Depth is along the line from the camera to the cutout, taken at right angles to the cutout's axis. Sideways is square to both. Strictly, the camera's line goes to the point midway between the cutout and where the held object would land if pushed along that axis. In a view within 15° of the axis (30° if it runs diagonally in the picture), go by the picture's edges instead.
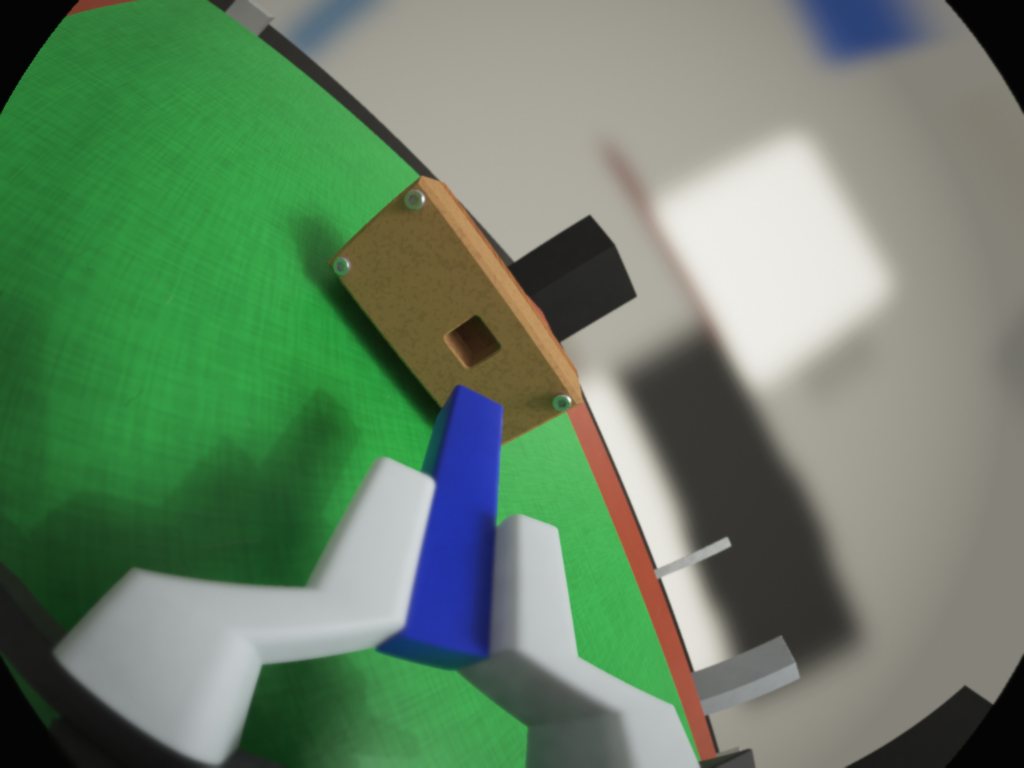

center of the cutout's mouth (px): (472, 342)
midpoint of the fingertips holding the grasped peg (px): (451, 526)
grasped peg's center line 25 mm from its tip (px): (454, 494)
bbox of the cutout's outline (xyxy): [443, 314, 501, 369]
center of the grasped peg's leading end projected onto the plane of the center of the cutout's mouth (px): (489, 358)
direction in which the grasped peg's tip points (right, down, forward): [0.02, -0.52, 0.85]
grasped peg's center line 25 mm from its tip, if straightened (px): (444, 485)
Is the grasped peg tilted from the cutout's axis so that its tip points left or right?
left
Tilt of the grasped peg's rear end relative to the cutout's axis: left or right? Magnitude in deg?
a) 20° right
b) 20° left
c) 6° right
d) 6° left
c
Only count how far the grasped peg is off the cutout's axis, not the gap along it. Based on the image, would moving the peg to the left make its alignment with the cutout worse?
No
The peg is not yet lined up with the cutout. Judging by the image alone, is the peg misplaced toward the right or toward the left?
Toward the right
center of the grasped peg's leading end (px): (469, 413)
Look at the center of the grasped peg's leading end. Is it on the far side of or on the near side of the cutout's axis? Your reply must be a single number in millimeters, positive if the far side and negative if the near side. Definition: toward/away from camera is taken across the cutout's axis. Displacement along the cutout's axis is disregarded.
3
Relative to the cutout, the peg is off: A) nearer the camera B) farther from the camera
B
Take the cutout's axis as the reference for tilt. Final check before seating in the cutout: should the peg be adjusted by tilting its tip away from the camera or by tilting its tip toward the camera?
It should be adjusted by tilting its tip 3° away from the camera.
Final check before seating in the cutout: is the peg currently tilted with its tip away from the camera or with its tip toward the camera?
It is tilted with its tip 3° toward the camera.
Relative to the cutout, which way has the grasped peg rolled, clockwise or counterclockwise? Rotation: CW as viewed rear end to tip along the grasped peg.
counterclockwise
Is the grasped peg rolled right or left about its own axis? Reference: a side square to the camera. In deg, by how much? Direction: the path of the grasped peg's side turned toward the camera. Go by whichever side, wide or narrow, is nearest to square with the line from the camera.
19° right
